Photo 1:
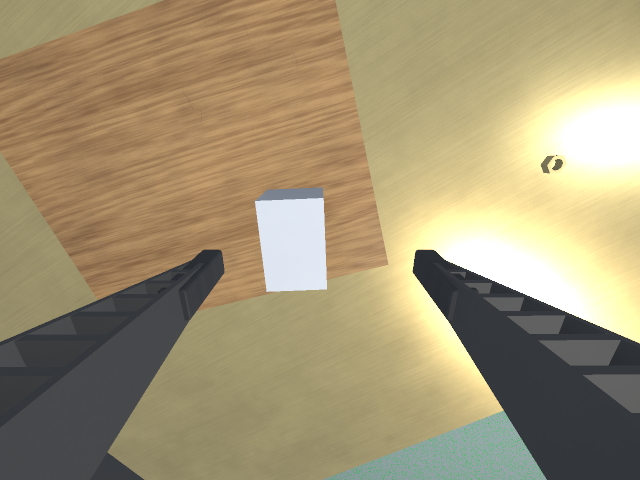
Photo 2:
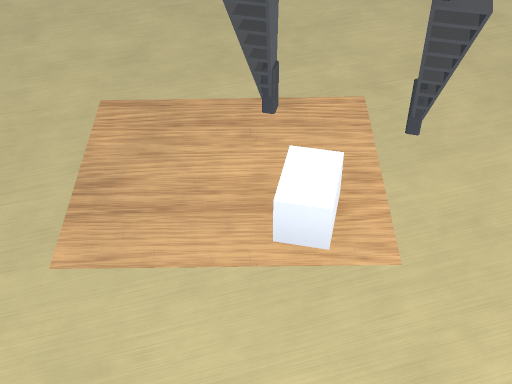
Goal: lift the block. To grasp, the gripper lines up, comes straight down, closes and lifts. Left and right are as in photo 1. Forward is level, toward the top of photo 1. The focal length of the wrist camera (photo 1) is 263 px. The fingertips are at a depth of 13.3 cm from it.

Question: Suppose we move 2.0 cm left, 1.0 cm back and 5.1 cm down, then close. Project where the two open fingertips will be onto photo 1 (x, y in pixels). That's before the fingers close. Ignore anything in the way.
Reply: (222, 244) and (359, 244)

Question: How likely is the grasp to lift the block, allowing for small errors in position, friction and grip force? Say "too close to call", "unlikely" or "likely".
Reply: too close to call
